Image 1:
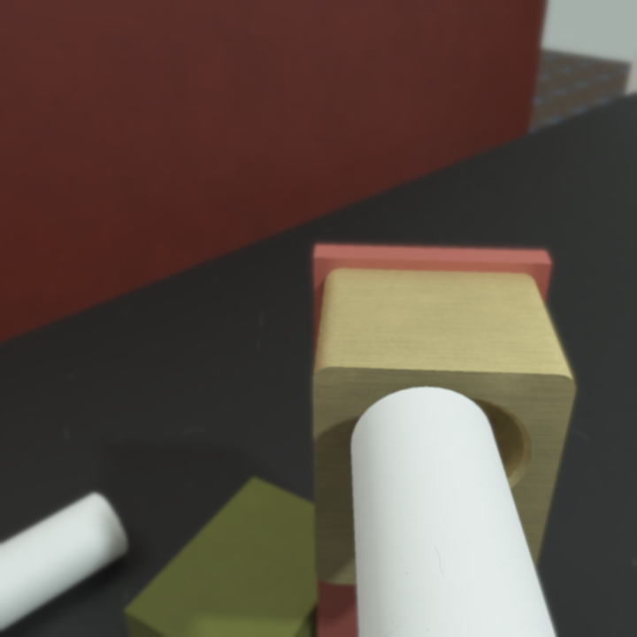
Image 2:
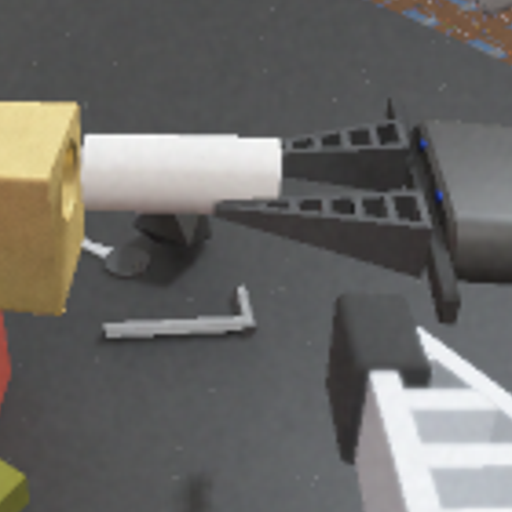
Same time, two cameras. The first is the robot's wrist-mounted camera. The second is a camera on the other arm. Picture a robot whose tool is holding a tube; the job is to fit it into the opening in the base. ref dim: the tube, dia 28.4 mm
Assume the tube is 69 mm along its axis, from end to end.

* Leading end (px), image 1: [421, 444]
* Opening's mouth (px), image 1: [458, 454]
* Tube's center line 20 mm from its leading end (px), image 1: [433, 517]
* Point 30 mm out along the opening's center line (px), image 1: [474, 566]
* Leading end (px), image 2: [87, 172]
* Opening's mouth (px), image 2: [69, 179]
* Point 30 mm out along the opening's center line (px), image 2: [148, 184]
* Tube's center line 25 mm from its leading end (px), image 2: [155, 173]
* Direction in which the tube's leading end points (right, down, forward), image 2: [-1.00, -0.04, 0.09]
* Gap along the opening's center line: 8.7 mm
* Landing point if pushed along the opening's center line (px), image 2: [63, 170]
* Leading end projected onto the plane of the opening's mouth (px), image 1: [419, 417]
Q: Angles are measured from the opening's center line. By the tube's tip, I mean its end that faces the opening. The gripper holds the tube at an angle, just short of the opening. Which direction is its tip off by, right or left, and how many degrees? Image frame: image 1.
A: Left, 3 degrees
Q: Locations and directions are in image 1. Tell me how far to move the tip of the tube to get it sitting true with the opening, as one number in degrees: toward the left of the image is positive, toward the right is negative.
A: -3°
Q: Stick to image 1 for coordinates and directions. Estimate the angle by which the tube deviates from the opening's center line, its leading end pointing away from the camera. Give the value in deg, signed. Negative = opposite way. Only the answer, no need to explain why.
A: 1
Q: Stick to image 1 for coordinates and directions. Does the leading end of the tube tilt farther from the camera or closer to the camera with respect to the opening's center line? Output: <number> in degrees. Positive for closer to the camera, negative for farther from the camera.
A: -1
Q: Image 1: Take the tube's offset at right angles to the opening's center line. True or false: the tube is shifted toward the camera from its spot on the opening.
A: True
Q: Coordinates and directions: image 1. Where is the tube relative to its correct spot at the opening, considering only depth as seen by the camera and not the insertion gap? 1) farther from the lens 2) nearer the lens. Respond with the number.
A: 2
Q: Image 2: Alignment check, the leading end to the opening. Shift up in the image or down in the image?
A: Down
